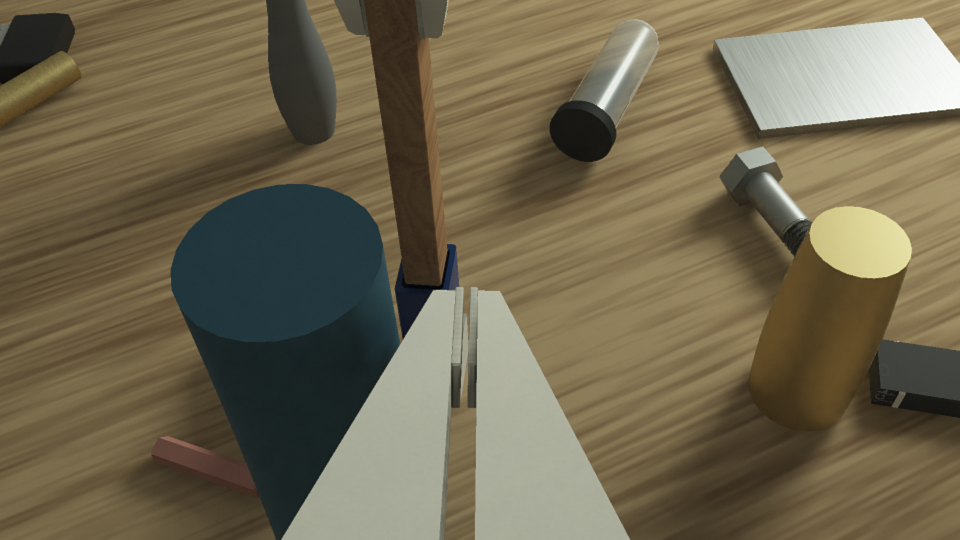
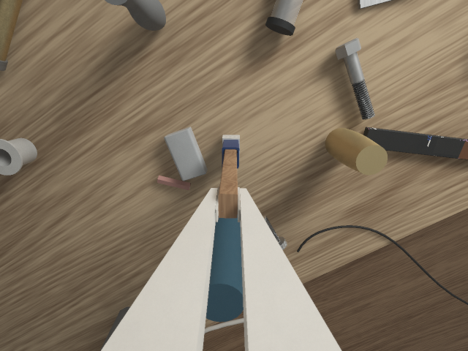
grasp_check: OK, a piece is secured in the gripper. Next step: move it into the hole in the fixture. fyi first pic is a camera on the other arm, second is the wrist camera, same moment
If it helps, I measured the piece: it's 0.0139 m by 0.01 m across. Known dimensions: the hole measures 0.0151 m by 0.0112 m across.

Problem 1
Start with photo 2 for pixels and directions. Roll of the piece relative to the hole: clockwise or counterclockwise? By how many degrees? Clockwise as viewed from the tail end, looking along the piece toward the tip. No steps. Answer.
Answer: 0.0°
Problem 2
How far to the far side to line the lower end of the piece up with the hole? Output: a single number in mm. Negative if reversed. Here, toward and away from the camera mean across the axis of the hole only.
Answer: +0.6
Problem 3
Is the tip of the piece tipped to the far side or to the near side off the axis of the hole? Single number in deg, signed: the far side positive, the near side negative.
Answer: 0.0
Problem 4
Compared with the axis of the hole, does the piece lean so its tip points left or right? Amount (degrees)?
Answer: 0.1° right
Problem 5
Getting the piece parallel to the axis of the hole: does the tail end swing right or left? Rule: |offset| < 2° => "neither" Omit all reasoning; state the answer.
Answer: neither
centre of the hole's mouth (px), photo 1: x=425, y=267
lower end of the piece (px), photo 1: x=426, y=265
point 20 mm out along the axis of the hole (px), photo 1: x=420, y=217
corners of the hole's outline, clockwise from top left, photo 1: x=410, y=246, x=449, y=248, x=442, y=289, x=401, y=287
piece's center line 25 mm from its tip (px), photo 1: x=419, y=201
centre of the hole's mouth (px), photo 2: x=230, y=158
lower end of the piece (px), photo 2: x=230, y=157
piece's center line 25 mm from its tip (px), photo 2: x=230, y=166
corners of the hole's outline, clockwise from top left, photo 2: x=224, y=149, x=237, y=149, x=236, y=166, x=224, y=166
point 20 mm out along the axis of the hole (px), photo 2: x=230, y=164
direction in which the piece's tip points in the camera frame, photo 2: [0.01, -0.35, 0.94]
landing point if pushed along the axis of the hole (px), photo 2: x=230, y=157
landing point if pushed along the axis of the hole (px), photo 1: x=426, y=266
